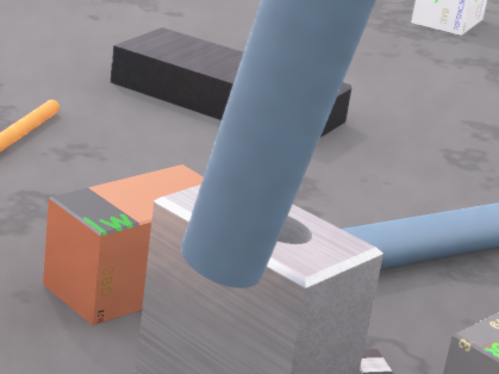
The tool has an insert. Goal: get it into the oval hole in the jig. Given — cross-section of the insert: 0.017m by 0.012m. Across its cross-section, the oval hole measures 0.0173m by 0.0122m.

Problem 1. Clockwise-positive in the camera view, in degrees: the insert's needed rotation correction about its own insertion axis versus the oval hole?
26.4°
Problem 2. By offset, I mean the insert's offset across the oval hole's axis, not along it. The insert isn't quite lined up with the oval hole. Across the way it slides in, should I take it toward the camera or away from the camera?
away
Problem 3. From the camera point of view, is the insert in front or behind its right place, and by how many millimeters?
In front, 23.7 mm
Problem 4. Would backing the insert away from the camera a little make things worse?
No
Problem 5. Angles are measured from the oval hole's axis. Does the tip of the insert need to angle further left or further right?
Further right
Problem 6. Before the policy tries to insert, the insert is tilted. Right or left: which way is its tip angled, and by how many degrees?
Left, 8.8 degrees
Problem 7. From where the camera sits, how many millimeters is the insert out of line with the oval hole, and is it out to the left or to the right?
9.8 mm, to the left
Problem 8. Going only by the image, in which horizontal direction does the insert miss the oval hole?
Leftward
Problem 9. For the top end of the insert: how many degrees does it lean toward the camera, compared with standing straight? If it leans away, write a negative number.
+18.6°
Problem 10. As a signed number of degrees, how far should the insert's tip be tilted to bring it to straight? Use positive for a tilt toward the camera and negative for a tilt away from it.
+18.6°
